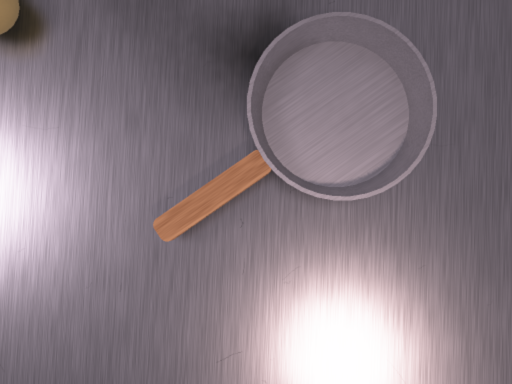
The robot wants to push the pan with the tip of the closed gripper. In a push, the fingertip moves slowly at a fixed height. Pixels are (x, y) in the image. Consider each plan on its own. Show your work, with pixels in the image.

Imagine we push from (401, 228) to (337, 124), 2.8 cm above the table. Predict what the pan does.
Center of mass: (329, 116)
Looking along the push, its line passes 0.2 cm left of the center of mass.
That leaves almost no lever to turn it.
Answer: It slides along with almost no turn.

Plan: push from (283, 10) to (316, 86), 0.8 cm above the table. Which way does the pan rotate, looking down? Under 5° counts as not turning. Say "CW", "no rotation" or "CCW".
Center of mass: (329, 116)
Looking along the push, its line passes 0.1 cm left of the center of mass.
That leaves almost no lever to turn it.
Answer: no rotation

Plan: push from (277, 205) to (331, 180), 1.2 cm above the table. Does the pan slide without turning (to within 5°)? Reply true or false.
Center of mass: (329, 116)
Looking along the push, its line passes 5.2 cm right of the center of mass.
Pushing on the right turns it counterclockwise.
Answer: false

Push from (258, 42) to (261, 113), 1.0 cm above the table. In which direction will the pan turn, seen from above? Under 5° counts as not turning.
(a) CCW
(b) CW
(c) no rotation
Center of mass: (329, 116)
Looking along the push, its line passes 6.0 cm right of the center of mass.
Pushing on the right turns it counterclockwise.
Answer: a

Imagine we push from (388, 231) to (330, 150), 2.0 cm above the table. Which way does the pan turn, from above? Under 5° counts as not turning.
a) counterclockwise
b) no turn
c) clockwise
Center of mass: (329, 116)
Looking along the push, its line passes 1.8 cm left of the center of mass.
Pushing on the left turns it clockwise.
Answer: c

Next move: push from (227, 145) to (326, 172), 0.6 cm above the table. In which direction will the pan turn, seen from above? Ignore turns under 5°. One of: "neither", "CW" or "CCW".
Center of mass: (329, 116)
Looking along the push, its line passes 4.8 cm right of the center of mass.
Pushing on the right turns it counterclockwise.
Answer: CCW
